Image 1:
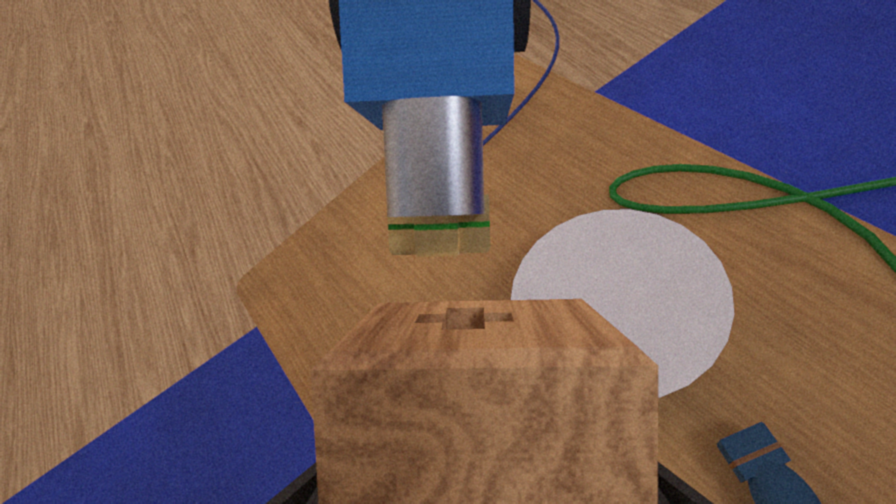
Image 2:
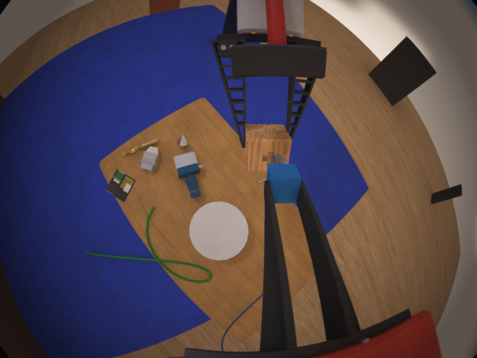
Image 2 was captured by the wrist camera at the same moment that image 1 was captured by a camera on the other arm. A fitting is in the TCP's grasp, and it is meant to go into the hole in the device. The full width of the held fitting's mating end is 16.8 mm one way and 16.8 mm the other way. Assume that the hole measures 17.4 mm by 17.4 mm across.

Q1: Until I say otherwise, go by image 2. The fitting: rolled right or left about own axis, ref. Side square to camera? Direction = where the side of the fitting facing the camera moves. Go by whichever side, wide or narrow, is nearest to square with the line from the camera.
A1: Right
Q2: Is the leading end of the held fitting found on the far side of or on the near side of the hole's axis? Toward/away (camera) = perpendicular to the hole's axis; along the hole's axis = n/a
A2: Near side
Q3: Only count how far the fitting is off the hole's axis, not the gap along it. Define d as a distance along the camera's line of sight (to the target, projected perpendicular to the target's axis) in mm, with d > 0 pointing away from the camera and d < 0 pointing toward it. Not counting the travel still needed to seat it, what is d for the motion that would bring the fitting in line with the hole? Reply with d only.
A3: 2
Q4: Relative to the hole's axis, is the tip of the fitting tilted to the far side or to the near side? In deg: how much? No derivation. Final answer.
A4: 0°
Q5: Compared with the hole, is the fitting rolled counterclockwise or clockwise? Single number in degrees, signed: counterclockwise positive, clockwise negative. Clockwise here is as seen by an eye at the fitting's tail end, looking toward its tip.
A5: 0
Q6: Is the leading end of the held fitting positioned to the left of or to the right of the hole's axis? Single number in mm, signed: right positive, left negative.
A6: +4
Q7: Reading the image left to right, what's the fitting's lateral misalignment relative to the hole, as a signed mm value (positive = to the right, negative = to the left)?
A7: +4 mm
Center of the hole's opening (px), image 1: [464, 317]
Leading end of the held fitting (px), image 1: [441, 252]
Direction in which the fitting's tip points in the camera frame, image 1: [0.03, 0.99, 0.10]
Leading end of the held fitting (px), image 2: [276, 162]
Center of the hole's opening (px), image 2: [270, 158]
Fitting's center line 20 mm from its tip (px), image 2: [279, 174]
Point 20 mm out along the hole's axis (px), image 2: [273, 169]
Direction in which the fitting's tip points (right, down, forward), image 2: [0.00, -0.61, 0.79]
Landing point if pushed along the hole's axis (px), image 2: [274, 156]
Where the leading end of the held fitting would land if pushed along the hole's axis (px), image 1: [443, 321]
